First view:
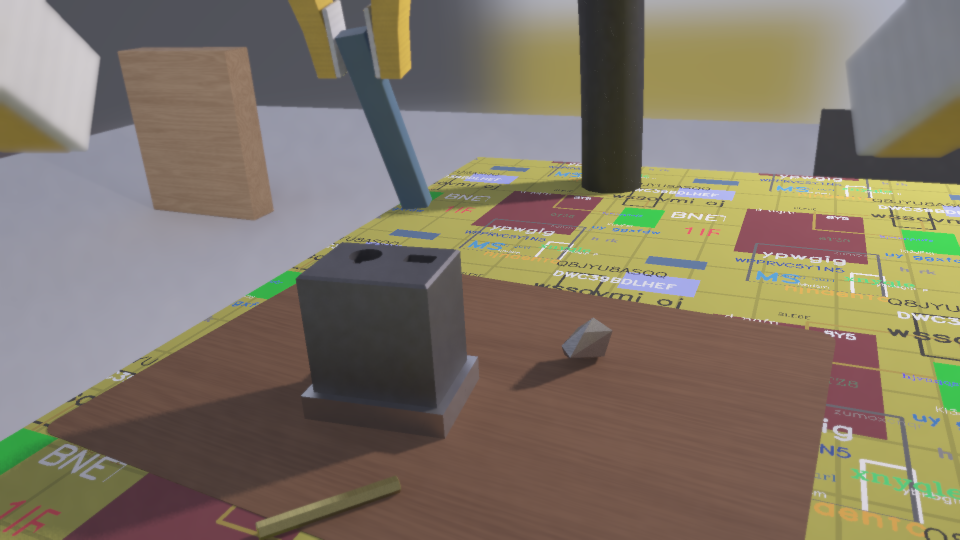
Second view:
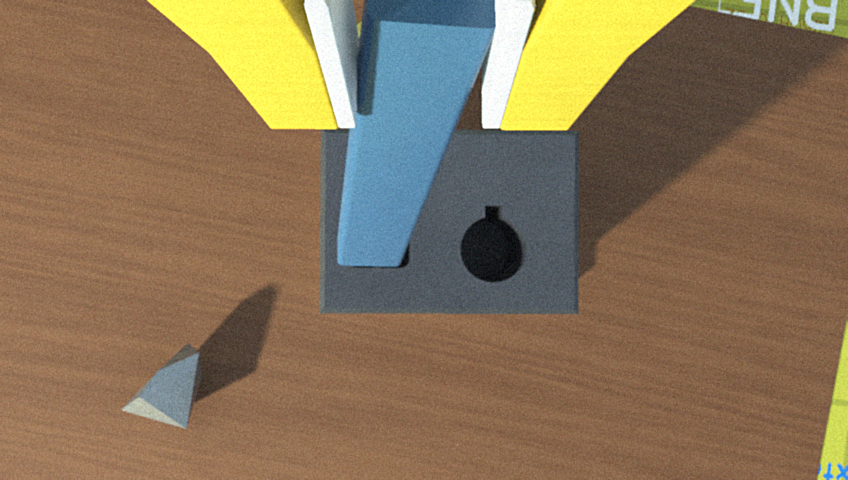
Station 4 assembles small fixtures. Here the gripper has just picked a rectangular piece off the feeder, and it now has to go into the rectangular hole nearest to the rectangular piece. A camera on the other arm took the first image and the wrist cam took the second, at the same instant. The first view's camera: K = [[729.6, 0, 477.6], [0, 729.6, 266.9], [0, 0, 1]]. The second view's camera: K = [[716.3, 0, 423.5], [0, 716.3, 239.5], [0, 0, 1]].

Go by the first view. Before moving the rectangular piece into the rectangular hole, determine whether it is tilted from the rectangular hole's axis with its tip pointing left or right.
right

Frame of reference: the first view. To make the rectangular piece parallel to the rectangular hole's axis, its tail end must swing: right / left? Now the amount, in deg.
right, 14 degrees

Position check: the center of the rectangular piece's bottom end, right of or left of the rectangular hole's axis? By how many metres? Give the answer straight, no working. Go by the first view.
right, 0.001 m

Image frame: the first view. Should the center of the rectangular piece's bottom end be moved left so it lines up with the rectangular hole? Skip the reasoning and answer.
yes

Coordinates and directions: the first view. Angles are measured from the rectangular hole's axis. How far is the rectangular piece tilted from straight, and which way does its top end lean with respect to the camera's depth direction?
14 degrees, top end toward the camera

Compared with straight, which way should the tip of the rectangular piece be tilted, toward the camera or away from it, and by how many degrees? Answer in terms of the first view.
Toward the camera, 14°
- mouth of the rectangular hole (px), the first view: (420, 258)
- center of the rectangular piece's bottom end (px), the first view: (417, 203)
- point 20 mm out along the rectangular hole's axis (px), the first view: (416, 217)
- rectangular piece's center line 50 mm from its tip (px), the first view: (378, 102)
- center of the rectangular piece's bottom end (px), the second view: (369, 248)
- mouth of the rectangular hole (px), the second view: (379, 248)
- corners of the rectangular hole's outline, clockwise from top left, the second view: (348, 229), (409, 229), (409, 267), (348, 267)
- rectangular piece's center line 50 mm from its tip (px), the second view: (398, 134)
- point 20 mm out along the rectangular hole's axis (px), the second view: (375, 249)
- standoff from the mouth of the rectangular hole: 0.026 m
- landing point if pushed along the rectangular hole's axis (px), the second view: (375, 248)
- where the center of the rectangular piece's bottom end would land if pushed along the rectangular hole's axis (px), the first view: (421, 258)
